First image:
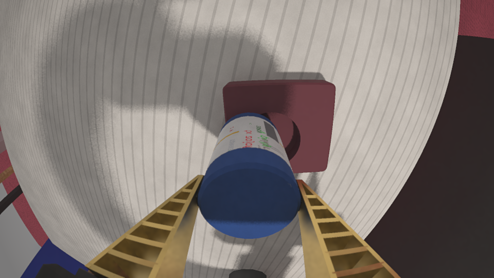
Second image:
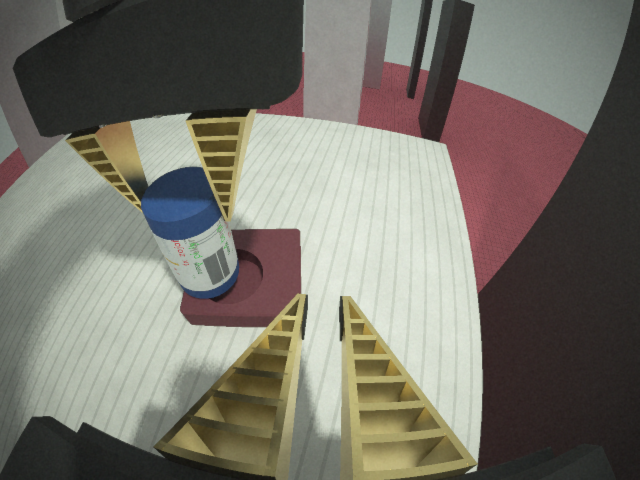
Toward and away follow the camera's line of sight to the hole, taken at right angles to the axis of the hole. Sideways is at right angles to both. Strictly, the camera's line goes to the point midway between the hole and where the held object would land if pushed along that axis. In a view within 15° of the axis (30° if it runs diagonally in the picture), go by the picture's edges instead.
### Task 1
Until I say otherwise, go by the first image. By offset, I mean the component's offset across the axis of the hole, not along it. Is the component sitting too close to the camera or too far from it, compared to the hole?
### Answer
Too close
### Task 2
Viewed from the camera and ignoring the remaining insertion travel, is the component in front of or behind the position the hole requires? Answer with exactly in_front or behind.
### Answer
in_front
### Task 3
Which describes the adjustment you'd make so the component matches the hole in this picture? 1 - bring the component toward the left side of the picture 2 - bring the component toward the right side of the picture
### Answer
2
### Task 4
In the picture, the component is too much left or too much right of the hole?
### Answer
Too much left
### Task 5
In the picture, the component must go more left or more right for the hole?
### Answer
More right
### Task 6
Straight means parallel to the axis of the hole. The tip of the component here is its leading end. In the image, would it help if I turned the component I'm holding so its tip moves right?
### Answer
Yes
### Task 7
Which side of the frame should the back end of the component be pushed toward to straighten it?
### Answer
Left
